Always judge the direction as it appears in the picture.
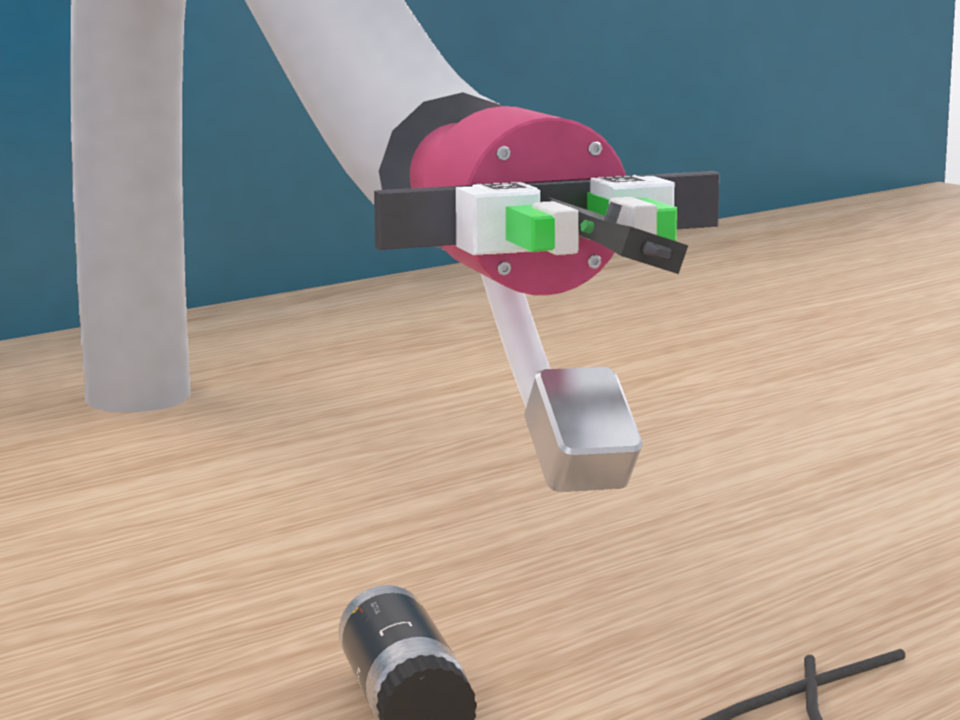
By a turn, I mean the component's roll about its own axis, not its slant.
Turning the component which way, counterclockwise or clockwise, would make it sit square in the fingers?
Counterclockwise
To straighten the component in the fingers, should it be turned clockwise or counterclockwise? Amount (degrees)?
Counterclockwise, 20°
